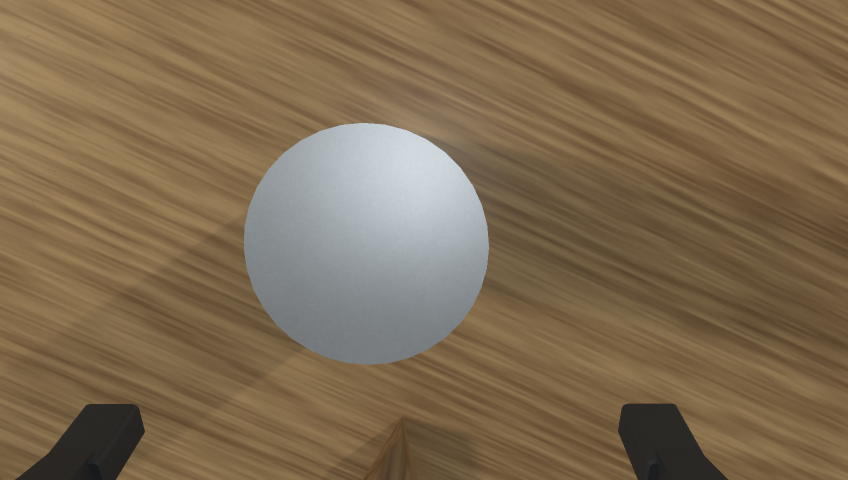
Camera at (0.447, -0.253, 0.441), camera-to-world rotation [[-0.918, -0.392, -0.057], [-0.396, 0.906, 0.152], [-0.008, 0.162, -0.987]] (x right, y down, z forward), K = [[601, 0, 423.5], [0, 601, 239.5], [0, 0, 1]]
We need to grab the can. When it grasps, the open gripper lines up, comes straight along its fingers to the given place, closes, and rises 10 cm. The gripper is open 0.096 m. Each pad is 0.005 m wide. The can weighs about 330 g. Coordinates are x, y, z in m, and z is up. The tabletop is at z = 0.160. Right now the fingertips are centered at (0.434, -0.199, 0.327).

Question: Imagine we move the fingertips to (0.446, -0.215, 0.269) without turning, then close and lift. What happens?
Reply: It's held firmly, and lifts cleanly.

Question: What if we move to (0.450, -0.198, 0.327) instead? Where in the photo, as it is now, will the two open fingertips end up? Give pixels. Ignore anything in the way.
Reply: (66, 393) and (544, 393)

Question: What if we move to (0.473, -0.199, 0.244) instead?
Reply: (148, 261) and (435, 260)
